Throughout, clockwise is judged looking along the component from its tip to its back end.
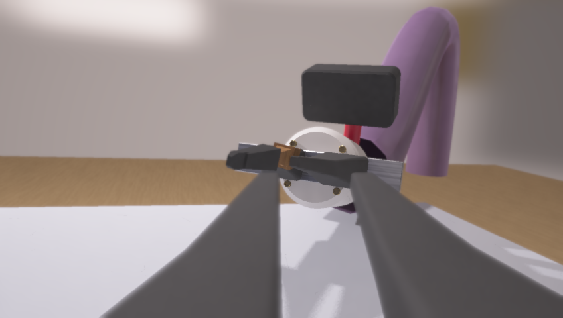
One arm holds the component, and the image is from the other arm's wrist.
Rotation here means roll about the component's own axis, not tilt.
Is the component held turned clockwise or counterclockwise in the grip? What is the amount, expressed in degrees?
clockwise, 8°
